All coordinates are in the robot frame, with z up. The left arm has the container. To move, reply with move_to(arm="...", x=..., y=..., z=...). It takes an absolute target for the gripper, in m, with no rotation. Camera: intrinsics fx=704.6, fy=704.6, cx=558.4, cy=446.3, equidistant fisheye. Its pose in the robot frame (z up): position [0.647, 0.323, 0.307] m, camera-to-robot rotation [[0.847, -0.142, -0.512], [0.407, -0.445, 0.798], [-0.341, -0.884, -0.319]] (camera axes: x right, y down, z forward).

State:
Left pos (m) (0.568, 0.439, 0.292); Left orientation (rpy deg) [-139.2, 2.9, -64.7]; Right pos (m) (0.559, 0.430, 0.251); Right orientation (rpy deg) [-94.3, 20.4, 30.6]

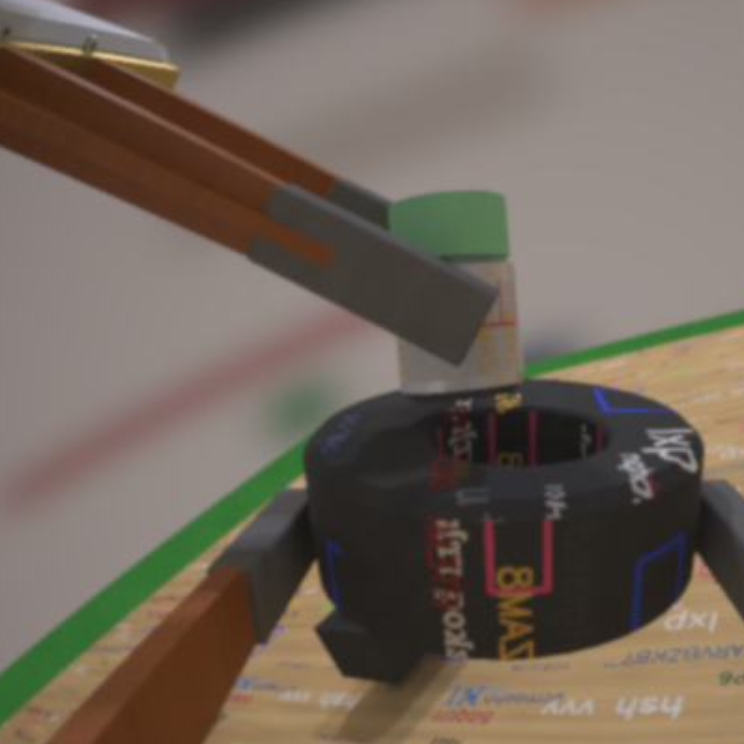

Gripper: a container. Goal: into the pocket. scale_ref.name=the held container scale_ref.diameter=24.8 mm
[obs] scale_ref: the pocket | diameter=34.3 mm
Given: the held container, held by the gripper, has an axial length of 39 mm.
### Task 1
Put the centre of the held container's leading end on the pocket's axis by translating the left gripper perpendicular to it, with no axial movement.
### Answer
move_to(arm="left", x=0.582, y=0.437, z=0.288)
